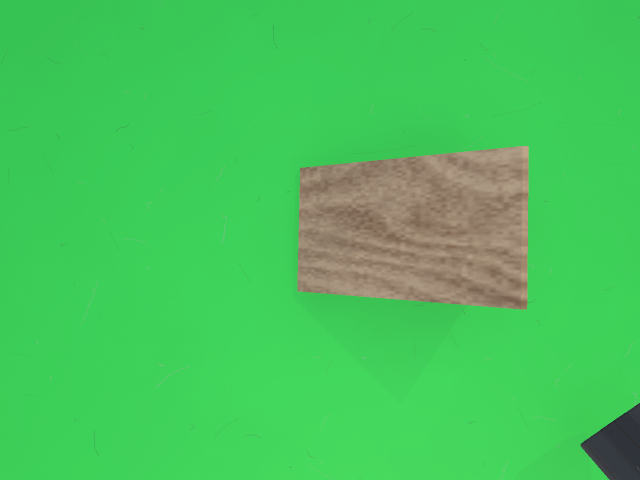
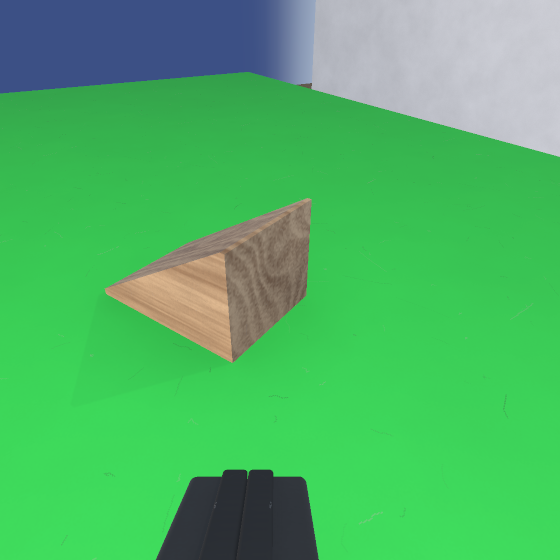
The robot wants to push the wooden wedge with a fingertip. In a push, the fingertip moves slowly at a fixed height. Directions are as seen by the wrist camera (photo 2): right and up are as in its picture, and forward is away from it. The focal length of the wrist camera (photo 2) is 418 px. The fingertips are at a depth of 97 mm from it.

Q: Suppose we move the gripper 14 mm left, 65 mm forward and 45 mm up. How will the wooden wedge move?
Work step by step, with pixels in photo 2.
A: The push goes from [248, 503] to [224, 297].
In photo 2, it goes mostly up.
The center of mass is at [222, 273]. Projected to the push's height, it's at [221, 264].
The push's line passes through the center of mass.
Pushing up, through the center of mass, slides it with almost no turn.
Answer: It slides along with almost no turn.

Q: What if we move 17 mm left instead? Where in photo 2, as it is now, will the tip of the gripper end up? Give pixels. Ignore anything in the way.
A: [175, 503]

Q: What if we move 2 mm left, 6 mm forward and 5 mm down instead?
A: [241, 509]
